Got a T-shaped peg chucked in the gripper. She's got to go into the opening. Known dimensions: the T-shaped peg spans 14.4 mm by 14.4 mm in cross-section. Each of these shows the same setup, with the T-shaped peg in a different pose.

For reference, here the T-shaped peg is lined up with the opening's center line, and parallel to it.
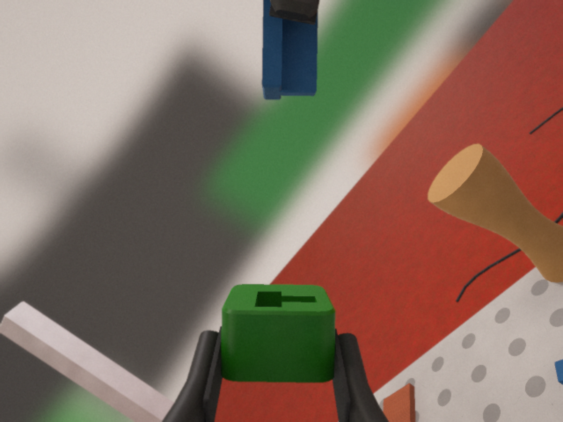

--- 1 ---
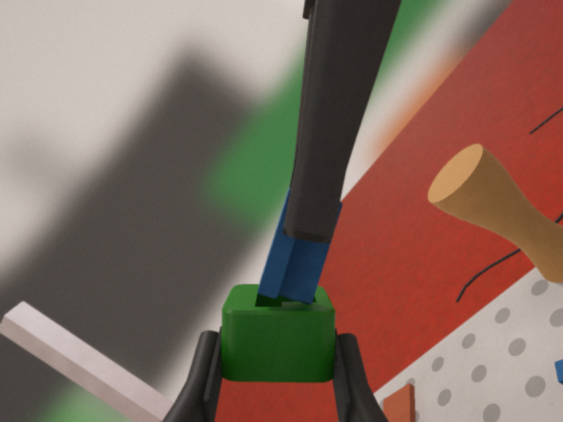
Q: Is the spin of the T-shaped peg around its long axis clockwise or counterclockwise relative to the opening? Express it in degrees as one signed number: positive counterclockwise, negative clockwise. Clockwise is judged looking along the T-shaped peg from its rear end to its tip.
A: 0.0
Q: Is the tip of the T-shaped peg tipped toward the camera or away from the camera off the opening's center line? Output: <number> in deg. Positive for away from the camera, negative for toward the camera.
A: -1.4
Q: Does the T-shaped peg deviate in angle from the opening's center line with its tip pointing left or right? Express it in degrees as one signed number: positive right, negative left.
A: -16.4
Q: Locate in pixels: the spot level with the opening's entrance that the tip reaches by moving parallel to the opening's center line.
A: [284, 303]
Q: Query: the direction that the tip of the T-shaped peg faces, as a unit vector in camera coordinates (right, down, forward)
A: [-0.30, 0.96, 0.01]

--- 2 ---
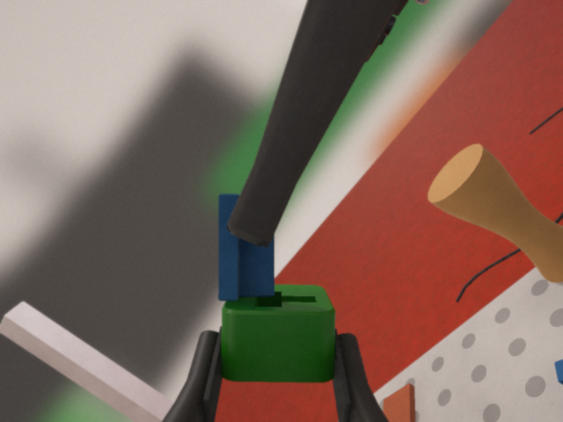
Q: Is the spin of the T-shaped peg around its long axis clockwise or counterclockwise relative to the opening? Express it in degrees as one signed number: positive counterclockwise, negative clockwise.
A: 0.0
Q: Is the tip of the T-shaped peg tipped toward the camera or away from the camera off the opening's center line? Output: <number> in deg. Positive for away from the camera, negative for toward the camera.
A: -2.4
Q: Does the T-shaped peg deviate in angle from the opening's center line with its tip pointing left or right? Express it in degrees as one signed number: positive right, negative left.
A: 0.8
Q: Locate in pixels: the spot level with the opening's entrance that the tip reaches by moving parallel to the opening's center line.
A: [248, 297]
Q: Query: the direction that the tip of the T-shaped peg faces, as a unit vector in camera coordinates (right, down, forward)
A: [0.00, 1.00, -0.02]

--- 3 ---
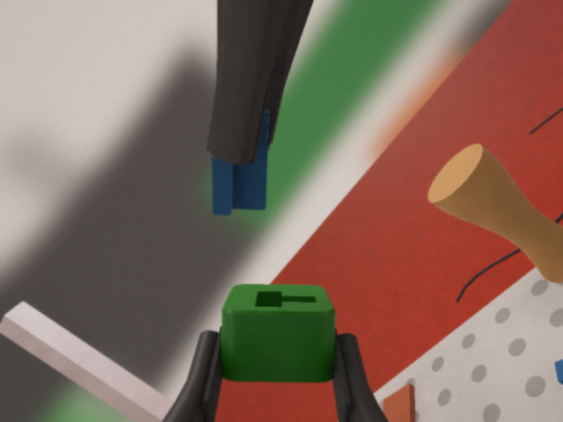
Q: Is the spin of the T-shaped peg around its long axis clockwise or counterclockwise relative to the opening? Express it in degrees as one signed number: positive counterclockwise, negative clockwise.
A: 0.6
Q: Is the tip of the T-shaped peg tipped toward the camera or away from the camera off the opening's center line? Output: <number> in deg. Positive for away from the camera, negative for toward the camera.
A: 18.4
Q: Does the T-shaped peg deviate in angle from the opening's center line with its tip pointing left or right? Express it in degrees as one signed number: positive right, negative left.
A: -0.7
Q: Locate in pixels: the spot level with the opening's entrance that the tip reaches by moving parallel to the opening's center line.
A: [240, 291]
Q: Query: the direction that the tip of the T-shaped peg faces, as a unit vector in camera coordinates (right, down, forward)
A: [-0.04, 0.94, 0.34]

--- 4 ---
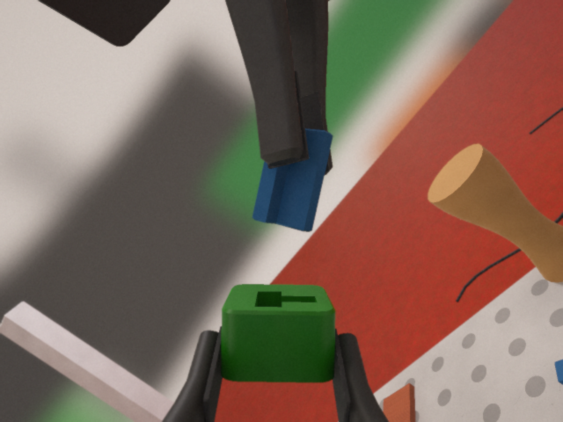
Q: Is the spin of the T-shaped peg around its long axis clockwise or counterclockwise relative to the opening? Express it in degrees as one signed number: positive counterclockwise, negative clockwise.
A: -36.4
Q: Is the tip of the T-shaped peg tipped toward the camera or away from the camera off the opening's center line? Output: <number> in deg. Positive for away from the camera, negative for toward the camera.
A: 0.3
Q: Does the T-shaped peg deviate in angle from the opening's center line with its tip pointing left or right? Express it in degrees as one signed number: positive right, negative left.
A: -11.3
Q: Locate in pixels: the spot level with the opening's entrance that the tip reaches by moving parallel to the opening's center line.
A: [285, 294]
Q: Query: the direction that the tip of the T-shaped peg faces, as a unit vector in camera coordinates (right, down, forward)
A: [-0.21, 0.98, 0.03]

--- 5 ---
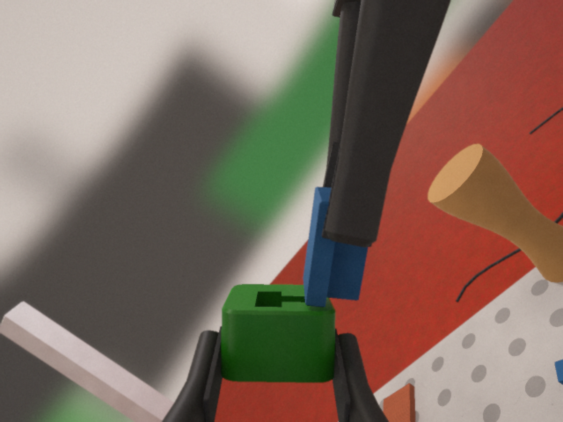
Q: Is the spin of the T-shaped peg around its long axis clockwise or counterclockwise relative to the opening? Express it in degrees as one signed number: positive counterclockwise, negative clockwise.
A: 0.0
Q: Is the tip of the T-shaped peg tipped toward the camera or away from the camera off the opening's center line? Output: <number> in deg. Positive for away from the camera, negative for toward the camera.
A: 15.6
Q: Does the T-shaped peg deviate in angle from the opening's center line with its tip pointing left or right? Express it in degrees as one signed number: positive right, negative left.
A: -6.1
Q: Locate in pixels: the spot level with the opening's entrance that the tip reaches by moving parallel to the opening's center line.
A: [330, 301]
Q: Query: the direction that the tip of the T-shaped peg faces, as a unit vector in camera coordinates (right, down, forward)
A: [-0.10, 0.95, 0.30]

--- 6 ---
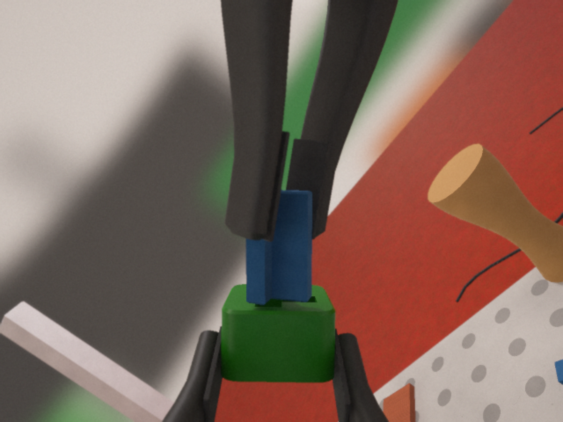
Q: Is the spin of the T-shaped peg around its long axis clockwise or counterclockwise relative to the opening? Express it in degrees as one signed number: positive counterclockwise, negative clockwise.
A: -19.1
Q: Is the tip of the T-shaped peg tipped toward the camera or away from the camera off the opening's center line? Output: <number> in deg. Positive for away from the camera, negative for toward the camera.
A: 4.9
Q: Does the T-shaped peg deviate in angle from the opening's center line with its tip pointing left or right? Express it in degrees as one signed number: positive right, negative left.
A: 0.9
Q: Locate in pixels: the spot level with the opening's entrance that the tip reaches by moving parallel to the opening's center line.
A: [282, 304]
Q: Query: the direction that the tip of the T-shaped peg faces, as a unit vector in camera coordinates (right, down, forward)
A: [0.00, 0.99, 0.11]

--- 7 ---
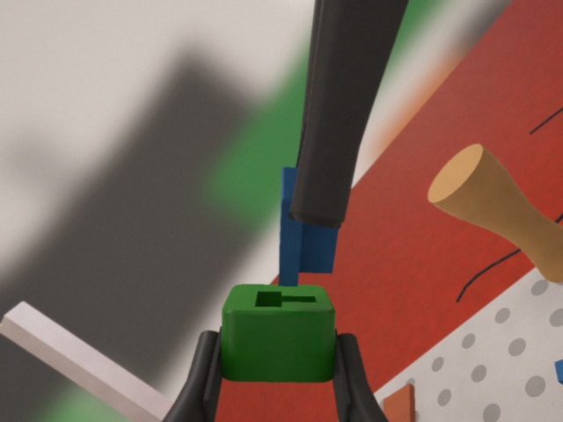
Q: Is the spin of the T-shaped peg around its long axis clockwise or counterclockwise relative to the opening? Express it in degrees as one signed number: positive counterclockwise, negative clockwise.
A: 0.0
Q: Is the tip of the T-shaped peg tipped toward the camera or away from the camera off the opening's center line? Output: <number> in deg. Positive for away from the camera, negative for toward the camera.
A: 34.3
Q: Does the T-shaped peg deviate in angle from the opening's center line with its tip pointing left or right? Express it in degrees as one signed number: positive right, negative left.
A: -2.1
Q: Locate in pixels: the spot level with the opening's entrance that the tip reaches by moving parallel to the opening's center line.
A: [304, 299]
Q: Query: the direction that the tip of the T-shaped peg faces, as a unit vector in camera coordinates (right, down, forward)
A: [-0.02, 0.81, 0.58]
